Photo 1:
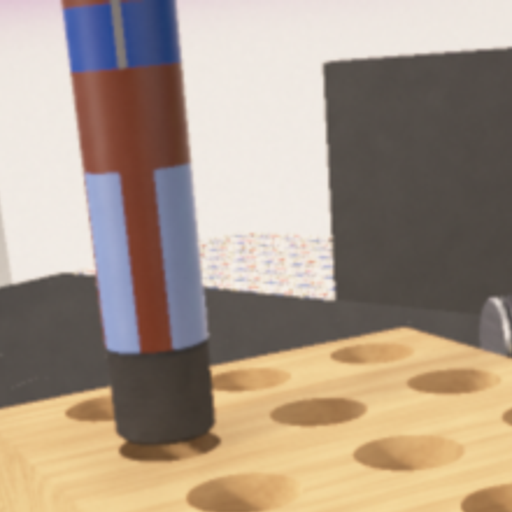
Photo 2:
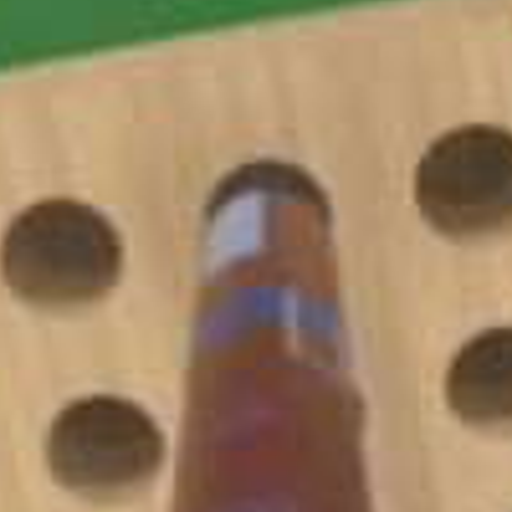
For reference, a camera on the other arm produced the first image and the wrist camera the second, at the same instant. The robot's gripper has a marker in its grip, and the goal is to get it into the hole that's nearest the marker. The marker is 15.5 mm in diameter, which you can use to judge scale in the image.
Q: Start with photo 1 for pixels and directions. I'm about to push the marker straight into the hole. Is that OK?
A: Yes. It's lined up and straight, so guide it straight in.
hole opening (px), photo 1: [169, 445]
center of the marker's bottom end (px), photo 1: [166, 432]
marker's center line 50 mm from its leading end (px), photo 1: [128, 84]
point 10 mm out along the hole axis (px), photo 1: [162, 382]
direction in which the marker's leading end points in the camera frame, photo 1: [0.09, 0.92, 0.39]
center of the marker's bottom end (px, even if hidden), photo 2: [268, 224]
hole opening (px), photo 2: [268, 222]
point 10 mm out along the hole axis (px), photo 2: [268, 243]
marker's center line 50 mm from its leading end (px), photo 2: [269, 358]
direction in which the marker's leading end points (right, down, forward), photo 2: [0.00, -0.36, 0.93]
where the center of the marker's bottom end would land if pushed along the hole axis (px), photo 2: [268, 220]
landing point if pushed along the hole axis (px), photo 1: [168, 445]
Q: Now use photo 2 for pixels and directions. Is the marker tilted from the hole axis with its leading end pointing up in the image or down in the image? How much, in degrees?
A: up, 0.1 deg
